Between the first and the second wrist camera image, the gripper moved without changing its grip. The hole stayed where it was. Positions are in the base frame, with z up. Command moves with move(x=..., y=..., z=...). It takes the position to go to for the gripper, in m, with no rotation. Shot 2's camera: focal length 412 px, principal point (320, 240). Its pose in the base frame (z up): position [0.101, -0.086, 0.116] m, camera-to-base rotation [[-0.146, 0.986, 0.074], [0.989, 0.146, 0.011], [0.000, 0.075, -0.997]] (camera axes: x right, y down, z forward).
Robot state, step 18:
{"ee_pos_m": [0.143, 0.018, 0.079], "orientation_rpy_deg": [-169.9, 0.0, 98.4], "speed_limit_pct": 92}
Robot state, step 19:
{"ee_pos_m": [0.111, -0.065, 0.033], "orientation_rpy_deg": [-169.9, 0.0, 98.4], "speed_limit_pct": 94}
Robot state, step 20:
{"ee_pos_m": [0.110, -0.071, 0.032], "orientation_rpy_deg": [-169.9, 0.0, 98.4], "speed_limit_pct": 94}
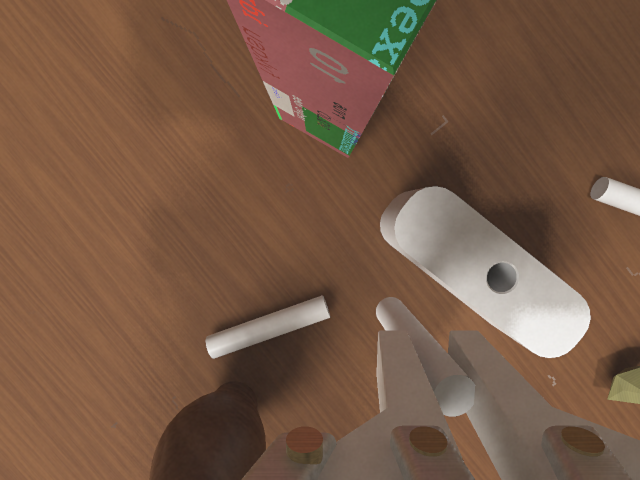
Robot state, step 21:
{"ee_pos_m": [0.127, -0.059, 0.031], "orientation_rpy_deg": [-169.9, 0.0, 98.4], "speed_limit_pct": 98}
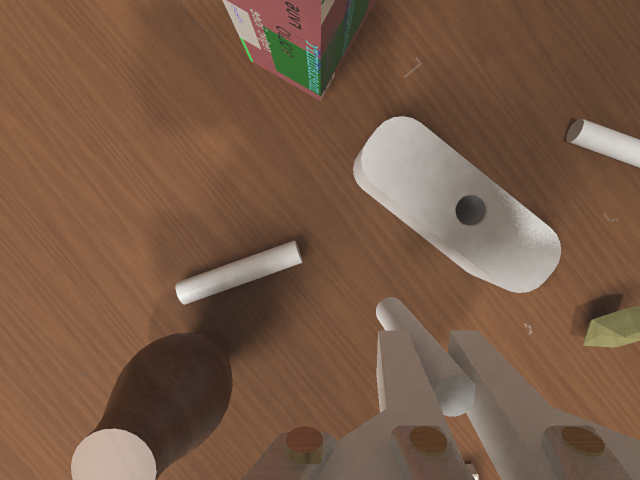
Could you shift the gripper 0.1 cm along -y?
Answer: move(x=0.127, y=-0.060, z=0.031)
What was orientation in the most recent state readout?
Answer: [-169.9, 0.0, 98.4]
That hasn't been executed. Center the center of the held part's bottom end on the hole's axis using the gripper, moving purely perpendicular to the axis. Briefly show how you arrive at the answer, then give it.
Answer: Now at [0.127, -0.059, 0.031]
Move by [-0.030, 0.018, 0.000]
x: 0.127 - 0.030 = 0.097
y: -0.059 + 0.018 = -0.041
z: 0.031 + 0.000 = 0.031
=> move(x=0.097, y=-0.041, z=0.031)
